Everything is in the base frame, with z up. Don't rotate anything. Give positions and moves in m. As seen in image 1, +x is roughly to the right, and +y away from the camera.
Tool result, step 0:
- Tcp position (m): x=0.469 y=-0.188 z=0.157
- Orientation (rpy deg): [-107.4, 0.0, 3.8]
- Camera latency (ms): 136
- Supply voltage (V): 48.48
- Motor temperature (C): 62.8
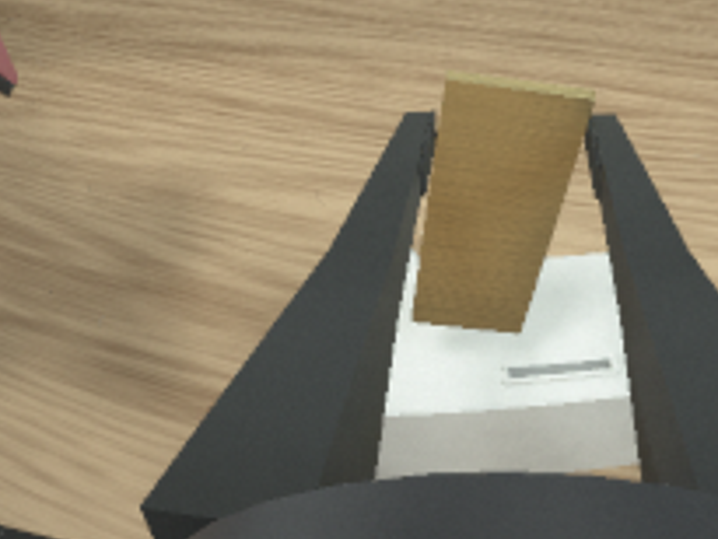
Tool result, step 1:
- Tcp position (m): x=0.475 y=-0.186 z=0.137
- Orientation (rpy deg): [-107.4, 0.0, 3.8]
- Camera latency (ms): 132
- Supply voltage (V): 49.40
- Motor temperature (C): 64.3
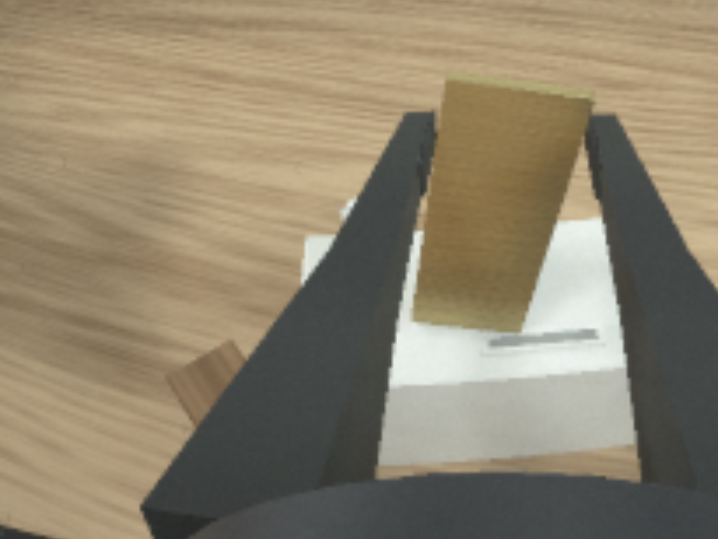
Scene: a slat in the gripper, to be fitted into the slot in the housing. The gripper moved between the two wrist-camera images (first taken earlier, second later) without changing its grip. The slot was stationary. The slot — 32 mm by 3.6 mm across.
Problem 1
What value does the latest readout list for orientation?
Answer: [-107.4, 0.0, 3.8]
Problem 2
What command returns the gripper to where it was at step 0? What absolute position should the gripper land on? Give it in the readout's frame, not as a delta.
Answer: x=0.469 y=-0.188 z=0.157
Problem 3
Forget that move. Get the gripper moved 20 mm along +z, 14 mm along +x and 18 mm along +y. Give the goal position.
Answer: x=0.489 y=-0.168 z=0.157
